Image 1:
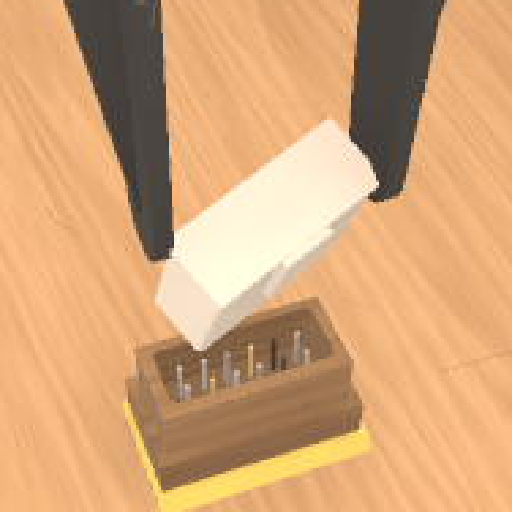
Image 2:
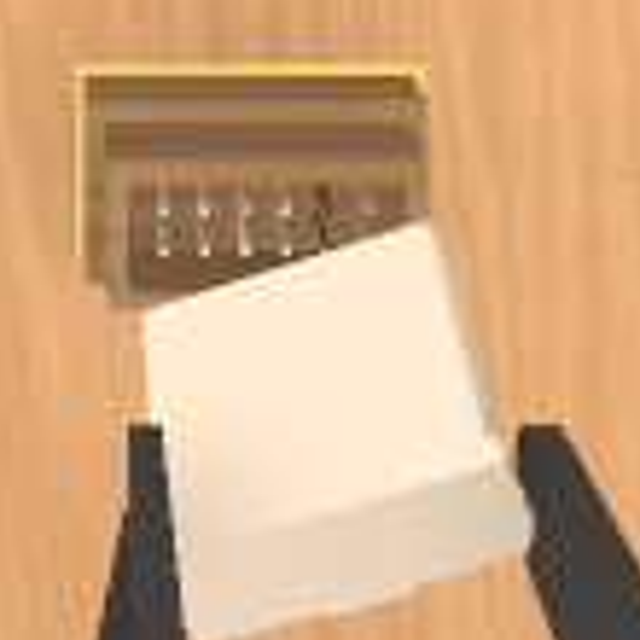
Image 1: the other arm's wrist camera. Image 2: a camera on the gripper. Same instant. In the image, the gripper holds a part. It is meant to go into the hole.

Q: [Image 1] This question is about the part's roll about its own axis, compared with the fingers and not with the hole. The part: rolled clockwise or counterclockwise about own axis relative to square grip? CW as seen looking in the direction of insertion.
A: Counterclockwise

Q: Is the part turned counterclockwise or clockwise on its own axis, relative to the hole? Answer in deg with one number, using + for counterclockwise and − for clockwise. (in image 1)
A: 23

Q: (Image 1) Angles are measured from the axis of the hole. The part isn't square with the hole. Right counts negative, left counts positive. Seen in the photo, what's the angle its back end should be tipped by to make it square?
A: 10°

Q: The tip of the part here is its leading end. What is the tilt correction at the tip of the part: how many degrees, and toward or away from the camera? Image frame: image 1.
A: 22° toward the camera

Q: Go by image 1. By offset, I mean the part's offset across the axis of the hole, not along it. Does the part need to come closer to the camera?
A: Yes.

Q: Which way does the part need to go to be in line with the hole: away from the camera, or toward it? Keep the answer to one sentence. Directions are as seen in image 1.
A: It needs to go toward the camera.
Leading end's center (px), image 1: [245, 272]
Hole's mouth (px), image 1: [243, 353]
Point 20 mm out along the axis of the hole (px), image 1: [243, 271]
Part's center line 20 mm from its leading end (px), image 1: [272, 220]
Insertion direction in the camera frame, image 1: [0.01, 0.60, 0.80]
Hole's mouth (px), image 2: [268, 237]
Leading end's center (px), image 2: [301, 303]
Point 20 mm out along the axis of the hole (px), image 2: [294, 339]
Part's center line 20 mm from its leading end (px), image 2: [340, 513]
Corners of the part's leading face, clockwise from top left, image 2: [137, 310], [429, 216], [464, 295], [179, 385]
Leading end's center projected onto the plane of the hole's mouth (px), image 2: [277, 218]
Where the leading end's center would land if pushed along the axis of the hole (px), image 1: [244, 343]

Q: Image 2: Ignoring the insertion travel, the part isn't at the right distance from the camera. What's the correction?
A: Move it farther from the camera.

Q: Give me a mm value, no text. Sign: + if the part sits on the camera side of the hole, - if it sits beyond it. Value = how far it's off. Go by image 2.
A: 2
